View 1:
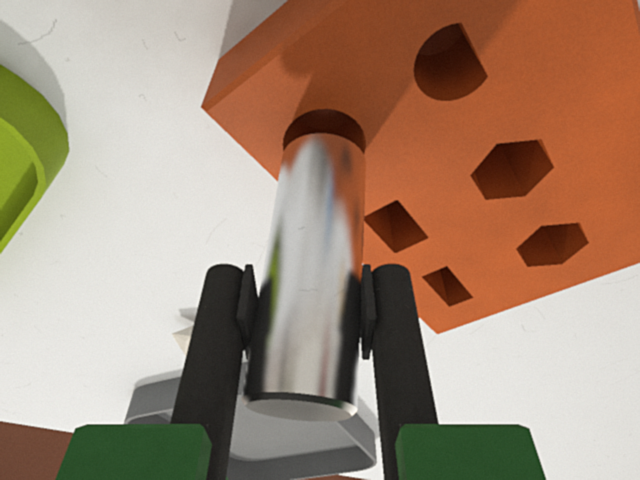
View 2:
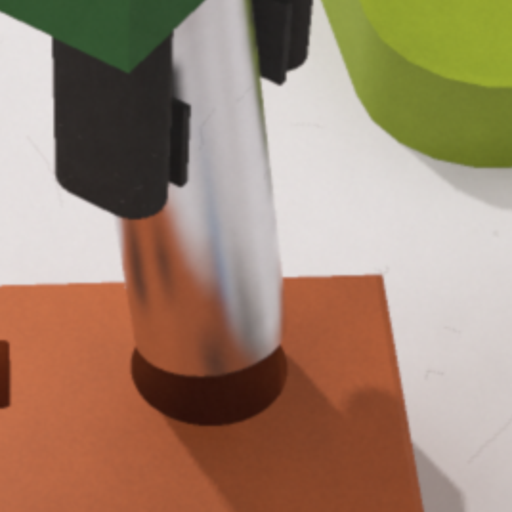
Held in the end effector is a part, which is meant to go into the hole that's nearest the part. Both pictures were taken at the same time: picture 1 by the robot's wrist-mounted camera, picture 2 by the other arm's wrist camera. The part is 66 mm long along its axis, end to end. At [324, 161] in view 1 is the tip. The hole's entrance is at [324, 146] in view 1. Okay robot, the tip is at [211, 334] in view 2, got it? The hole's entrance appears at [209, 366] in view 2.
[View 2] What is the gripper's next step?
Tilt the part's back end 8 degrees to the right and 11 degrees toward the viewer, pivoting on its tip. Then guide it straight in.
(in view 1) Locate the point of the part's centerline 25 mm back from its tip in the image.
[316, 237]
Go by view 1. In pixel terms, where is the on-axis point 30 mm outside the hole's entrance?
[325, 217]
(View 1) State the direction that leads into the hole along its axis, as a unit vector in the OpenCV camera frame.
[0.00, -0.72, 0.69]
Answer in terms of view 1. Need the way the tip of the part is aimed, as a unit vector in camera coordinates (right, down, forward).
[0.08, -0.85, 0.52]
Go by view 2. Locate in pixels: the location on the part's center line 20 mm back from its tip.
[196, 223]
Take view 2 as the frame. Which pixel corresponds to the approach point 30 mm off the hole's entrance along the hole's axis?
[214, 226]
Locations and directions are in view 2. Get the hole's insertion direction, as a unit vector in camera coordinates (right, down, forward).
[-0.09, 0.65, 0.76]
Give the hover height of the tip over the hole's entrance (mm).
7.3 mm
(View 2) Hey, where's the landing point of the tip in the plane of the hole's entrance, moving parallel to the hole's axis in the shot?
[210, 366]
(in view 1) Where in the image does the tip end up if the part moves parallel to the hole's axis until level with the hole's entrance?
[324, 146]
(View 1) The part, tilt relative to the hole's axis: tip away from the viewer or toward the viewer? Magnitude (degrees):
toward, 12 degrees
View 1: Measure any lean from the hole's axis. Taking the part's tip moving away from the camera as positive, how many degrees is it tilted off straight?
-12°
